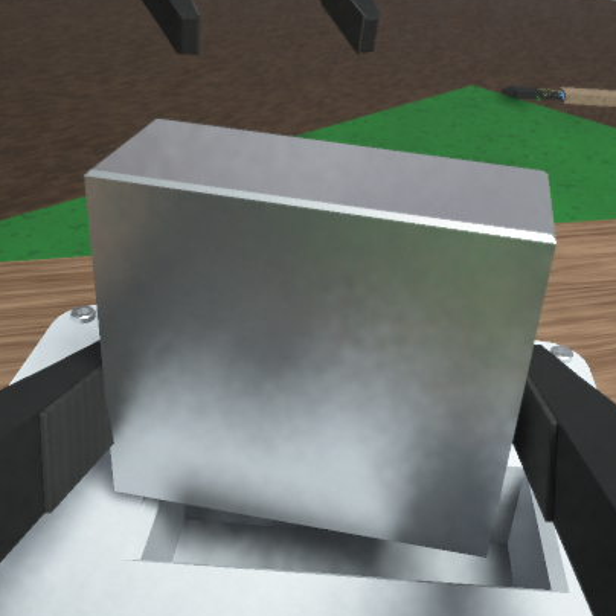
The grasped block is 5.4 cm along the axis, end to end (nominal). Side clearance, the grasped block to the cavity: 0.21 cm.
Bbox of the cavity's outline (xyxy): [139, 431, 554, 581]
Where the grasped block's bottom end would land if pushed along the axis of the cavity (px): [311, 487]
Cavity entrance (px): [352, 500]
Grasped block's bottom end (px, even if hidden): [312, 476]

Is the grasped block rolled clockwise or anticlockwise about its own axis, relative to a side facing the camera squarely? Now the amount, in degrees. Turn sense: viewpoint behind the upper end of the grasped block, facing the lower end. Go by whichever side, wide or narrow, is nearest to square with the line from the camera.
10° clockwise

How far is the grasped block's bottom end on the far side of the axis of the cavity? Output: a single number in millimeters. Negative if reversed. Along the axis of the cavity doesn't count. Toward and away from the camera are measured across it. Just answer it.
2
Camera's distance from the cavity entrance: 13.5 cm

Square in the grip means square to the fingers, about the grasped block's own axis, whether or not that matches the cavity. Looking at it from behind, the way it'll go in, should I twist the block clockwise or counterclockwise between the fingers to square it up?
counterclockwise

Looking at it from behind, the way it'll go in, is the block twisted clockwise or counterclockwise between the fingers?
clockwise

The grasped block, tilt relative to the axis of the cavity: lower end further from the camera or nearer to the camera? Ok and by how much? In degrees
0°
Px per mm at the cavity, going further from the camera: 4.5
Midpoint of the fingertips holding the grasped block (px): [322, 375]

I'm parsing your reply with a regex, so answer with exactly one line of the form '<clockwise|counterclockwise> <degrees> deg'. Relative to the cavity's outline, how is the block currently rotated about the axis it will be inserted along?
clockwise 7 deg
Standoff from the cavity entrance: 3 mm
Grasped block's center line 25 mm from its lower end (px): [320, 352]
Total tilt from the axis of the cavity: 0°
